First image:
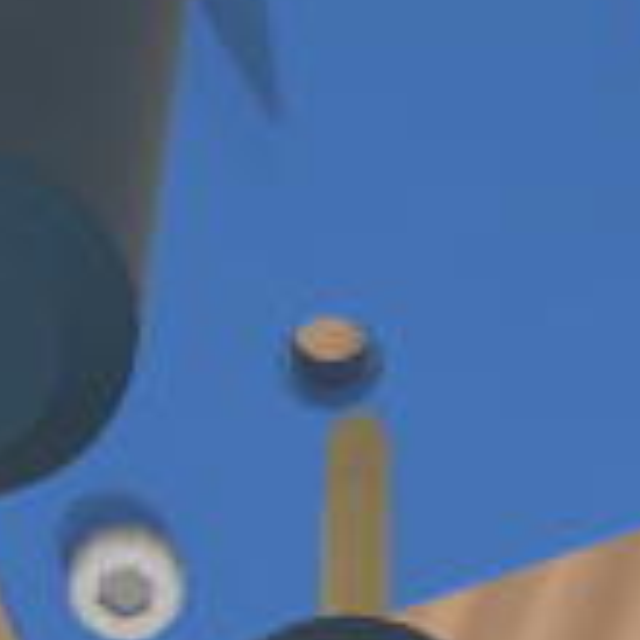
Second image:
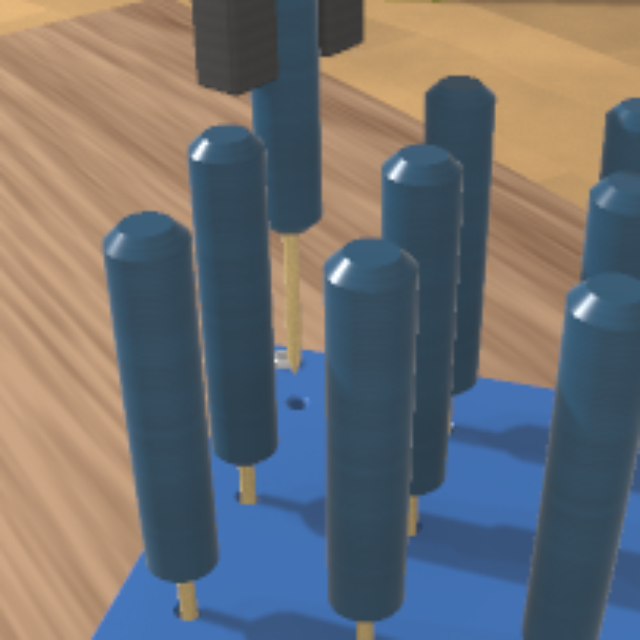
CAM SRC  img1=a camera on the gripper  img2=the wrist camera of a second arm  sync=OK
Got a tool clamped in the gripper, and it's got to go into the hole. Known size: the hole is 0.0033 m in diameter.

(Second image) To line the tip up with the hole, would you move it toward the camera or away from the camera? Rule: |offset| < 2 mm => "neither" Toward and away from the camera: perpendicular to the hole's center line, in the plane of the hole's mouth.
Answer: neither
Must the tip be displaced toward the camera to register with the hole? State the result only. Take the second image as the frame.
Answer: No
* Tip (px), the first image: (359, 410)
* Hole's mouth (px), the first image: (329, 360)
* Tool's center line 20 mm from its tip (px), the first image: (354, 623)
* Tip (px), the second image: (295, 373)
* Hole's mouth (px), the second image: (297, 402)
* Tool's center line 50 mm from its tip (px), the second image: (285, 101)
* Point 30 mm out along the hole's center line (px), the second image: (292, 253)
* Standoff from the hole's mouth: 7.2 mm
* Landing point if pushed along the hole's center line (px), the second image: (296, 407)
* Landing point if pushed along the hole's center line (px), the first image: (361, 344)
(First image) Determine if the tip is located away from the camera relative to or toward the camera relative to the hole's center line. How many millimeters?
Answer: Toward, 0.8 mm
